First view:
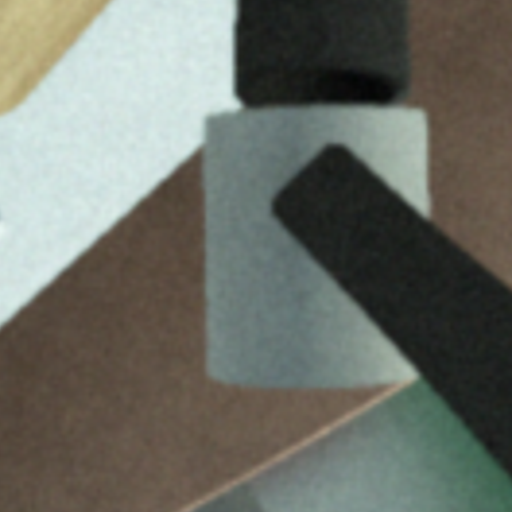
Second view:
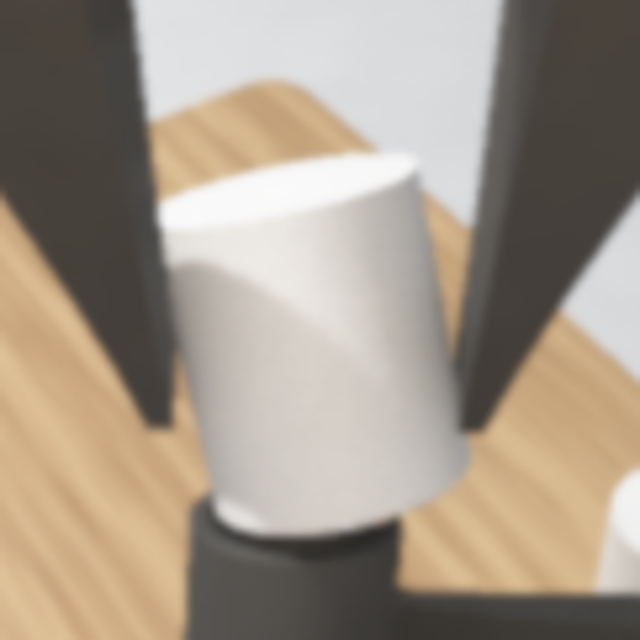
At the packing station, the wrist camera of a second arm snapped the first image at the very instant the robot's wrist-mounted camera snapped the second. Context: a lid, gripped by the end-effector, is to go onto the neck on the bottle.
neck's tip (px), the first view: [321, 95]
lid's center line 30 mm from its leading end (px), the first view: [319, 361]
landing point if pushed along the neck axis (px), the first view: [314, 82]
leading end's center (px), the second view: [343, 481]
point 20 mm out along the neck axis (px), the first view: [322, 250]
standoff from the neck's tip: 4.1 mm
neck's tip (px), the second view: [296, 515]
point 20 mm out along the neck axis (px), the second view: [308, 332]
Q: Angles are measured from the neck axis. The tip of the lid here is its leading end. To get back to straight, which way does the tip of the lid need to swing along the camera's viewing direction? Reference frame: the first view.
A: Away from the camera
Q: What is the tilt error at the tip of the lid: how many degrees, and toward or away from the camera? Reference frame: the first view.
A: 15° toward the camera
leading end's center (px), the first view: [314, 114]
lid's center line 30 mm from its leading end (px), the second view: [283, 200]
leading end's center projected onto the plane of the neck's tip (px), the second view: [340, 518]
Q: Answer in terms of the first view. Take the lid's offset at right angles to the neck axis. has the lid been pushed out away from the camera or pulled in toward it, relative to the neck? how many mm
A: pulled in toward the camera, 4.5 mm
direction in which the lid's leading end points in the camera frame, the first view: [-0.02, -0.99, 0.13]
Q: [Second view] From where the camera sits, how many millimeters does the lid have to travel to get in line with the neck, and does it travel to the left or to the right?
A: 4.6 mm, to the left
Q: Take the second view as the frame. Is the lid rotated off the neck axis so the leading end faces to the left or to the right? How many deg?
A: right, 15°
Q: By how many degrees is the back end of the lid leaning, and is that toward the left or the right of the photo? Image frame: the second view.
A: 15°, toward the left.
